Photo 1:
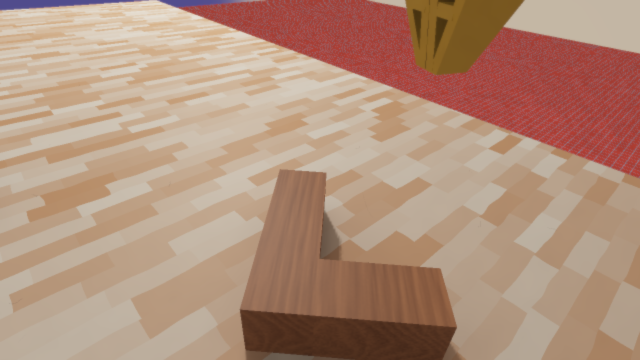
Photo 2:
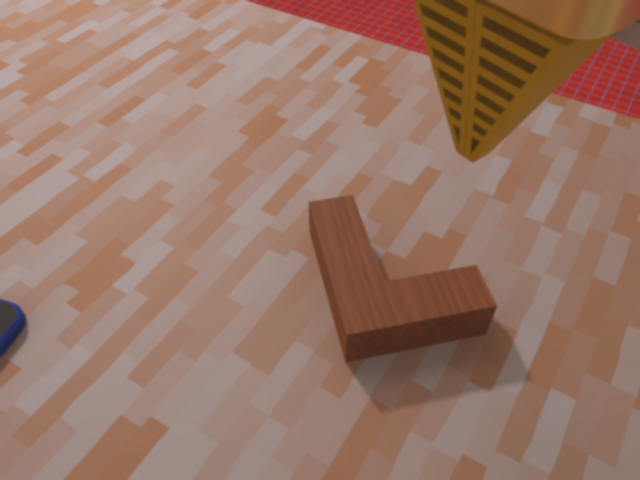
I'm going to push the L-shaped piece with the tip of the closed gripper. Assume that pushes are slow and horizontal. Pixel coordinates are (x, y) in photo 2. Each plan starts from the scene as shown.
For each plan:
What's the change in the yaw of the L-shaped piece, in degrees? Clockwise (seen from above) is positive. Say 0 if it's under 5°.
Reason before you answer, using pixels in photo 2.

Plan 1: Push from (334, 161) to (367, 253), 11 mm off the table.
Center of mass: (378, 285)
The line of the push goes through the center of mass.
That leaves almost no lever to turn it.
Answer: 0

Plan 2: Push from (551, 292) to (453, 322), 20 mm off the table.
Center of mass: (378, 285)
Looking along the push, its line passes 36 mm left of the center of mass.
Pushing on the left turns it clockwise.
Answer: 16

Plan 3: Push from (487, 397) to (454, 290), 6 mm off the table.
Center of mass: (378, 285)
Looking along the push, its line passes 39 mm right of the center of mass.
Pushing on the right turns it counterclockwise.
Answer: -34

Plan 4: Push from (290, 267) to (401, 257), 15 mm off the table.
Center of mass: (378, 285)
Looking along the push, its line passes 14 mm left of the center of mass.
Pushing on the left turns it clockwise.
Answer: 35

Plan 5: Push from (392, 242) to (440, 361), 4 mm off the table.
Center of mass: (378, 285)
Looking along the push, its line passes 18 mm left of the center of mass.
Pushing on the left turns it clockwise.
Answer: 38

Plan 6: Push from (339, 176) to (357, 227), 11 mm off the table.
Center of mass: (378, 285)
The line of the push goes through the center of mass.
That leaves almost no lever to turn it.
Answer: 0

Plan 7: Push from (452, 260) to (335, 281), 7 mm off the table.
Center of mass: (378, 285)
Looking along the push, its line passes 11 mm right of the center of mass.
Pushing on the right turns it counterclockwise.
Answer: -25

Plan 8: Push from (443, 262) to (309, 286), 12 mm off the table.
Center of mass: (378, 285)
Looking along the push, its line passes 7 mm right of the center of mass.
Pushing on the right turns it counterclockwise.
Answer: -25
